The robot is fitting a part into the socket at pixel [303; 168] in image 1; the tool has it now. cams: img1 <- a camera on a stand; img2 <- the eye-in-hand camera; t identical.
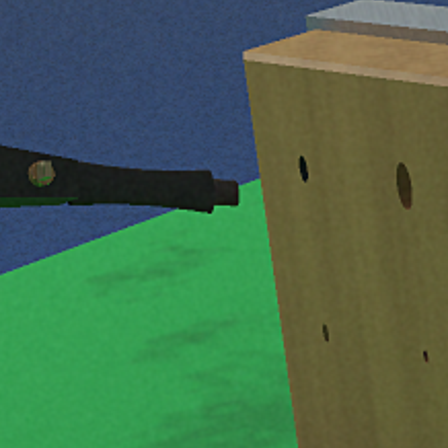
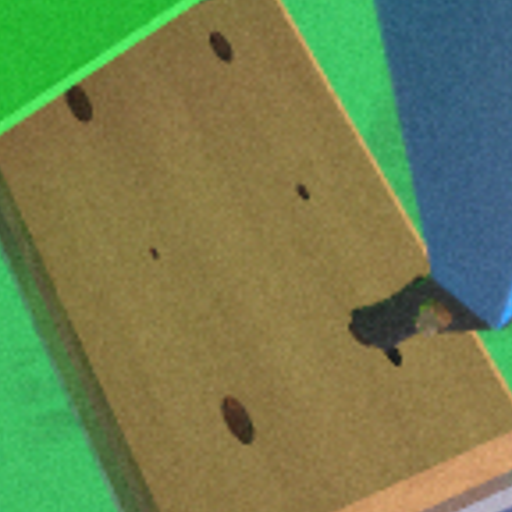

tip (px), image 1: [236, 193]
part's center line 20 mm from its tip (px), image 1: [114, 185]
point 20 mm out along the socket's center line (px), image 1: [198, 207]
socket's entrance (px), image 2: [392, 352]
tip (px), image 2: [359, 335]
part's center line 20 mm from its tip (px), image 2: [414, 310]
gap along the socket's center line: 18.8 mm
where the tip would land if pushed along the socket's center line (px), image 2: [348, 393]
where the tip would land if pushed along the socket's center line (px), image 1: [335, 157]

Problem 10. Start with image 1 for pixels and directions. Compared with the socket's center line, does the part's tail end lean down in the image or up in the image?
up

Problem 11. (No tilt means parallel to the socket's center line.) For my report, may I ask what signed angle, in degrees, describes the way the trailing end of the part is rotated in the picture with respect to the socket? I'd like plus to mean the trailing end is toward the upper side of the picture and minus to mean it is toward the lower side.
+20°

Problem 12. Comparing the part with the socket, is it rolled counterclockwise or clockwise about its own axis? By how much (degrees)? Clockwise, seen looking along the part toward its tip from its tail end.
Unclear from this view: probably between 8 degrees counterclockwise and 39 degrees counterclockwise. I'd look again from closer, or from another side.

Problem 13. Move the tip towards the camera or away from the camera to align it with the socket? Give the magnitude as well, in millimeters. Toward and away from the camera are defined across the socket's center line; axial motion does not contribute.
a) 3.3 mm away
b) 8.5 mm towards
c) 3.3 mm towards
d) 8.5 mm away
d

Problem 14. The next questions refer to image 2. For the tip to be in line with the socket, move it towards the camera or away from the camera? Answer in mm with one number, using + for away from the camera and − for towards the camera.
7.2

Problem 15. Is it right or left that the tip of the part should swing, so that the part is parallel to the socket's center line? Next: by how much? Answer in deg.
16 degrees right

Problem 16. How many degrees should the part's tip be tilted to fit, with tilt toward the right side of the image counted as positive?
16°
